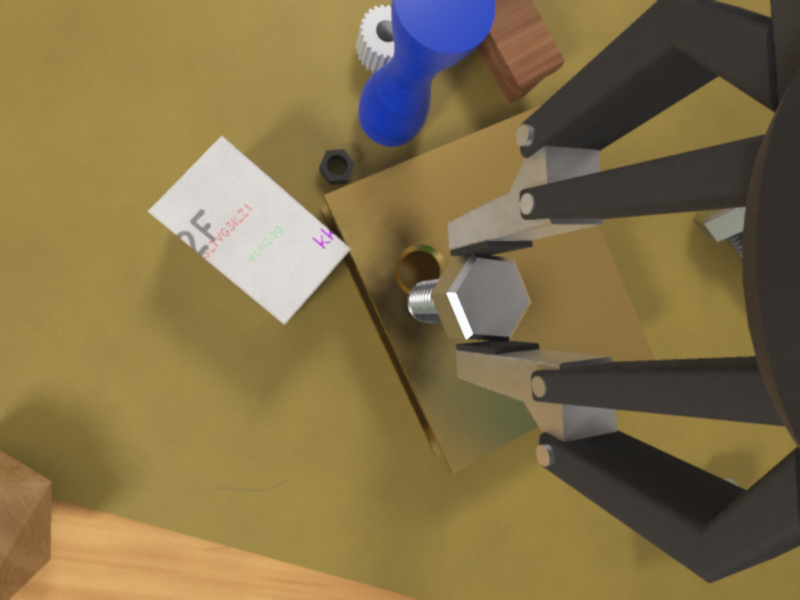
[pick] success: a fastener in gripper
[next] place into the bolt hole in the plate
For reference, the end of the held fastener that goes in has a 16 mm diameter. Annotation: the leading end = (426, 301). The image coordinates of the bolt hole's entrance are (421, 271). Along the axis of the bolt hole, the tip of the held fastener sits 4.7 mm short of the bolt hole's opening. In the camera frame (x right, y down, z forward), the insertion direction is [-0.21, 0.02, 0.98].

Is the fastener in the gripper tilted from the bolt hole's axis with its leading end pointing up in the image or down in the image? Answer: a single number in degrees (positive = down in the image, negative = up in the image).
0
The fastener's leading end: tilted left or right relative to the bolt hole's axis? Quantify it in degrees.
Left, 10°
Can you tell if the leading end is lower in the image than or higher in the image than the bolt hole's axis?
Lower
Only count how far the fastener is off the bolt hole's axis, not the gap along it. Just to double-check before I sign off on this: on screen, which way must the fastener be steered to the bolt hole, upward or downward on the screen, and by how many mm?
Upward, 12 mm
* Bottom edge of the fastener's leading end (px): (426, 321)
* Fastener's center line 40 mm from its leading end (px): (483, 298)
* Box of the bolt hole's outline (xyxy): [400, 249, 442, 292]
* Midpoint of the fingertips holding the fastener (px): (474, 298)
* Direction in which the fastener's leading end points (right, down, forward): [-0.38, 0.03, 0.93]
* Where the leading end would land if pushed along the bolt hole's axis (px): (423, 302)
